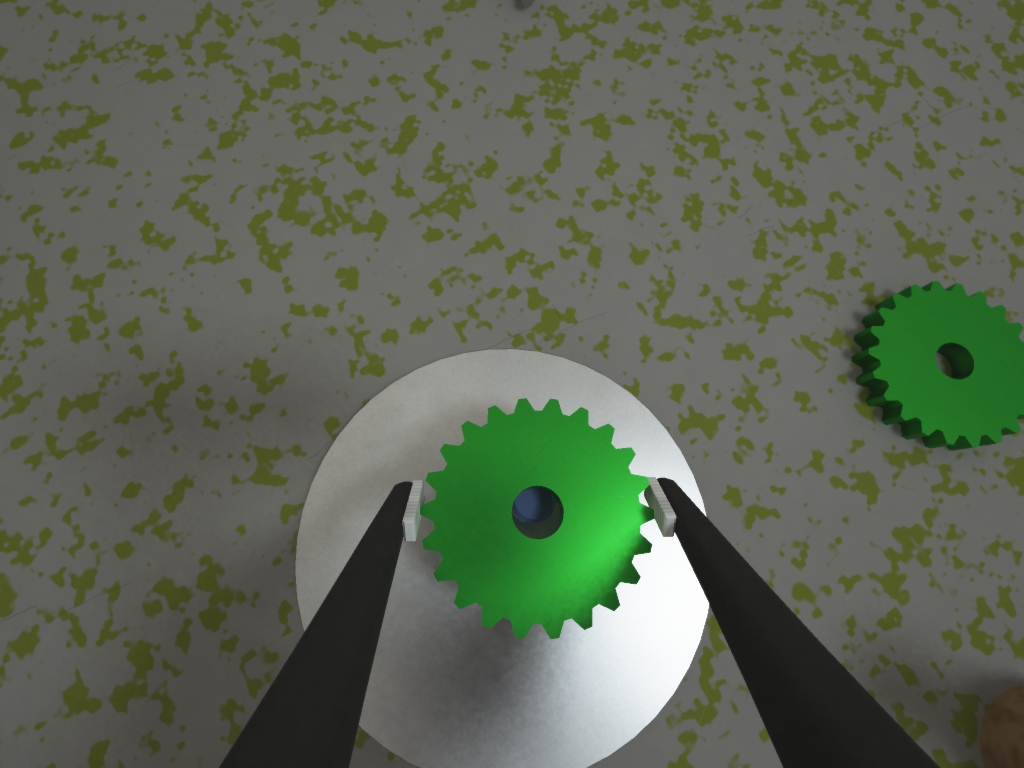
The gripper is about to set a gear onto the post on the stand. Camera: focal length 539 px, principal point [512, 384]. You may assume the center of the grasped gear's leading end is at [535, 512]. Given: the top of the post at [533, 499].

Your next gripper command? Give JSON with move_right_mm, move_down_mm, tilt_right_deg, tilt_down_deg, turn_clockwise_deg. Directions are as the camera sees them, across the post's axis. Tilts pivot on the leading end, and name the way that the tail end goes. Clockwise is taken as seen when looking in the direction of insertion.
{"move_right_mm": -0.2, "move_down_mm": -3.2, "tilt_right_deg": 0, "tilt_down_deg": 0, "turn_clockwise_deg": 0}

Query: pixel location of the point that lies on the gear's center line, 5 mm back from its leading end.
[536, 512]

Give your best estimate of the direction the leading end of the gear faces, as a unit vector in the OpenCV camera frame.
[-0.02, 0.25, 0.97]

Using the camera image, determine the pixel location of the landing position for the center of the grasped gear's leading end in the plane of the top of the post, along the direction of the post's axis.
[534, 513]
